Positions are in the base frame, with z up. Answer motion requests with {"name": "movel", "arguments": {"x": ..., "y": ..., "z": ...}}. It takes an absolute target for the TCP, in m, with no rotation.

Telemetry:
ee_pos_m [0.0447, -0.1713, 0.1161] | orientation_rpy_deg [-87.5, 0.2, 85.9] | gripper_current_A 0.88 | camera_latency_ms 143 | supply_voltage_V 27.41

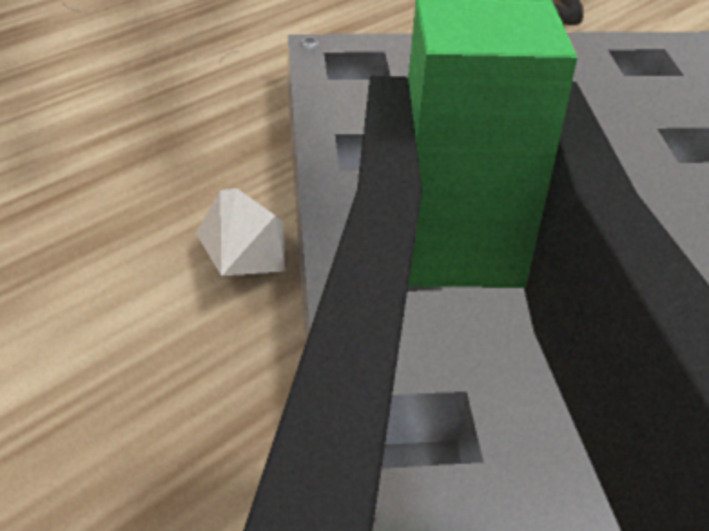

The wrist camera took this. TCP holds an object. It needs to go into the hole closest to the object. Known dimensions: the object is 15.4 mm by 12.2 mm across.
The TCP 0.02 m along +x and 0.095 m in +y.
{"name": "movel", "arguments": {"x": 0.0647, "y": -0.0763, "z": 0.1161}}
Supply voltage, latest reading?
27.41 V
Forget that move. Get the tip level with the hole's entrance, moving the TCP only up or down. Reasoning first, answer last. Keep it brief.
Now at [0.0447, -0.1713, 0.1161]
Move by [0.0000, 0.0000, -0.0414]
x: 0.0447 + 0.0000 = 0.0447
y: -0.1713 + 0.0000 = -0.1713
z: 0.1161 - 0.0414 = 0.0747
So: {"name": "movel", "arguments": {"x": 0.0447, "y": -0.1713, "z": 0.0747}}
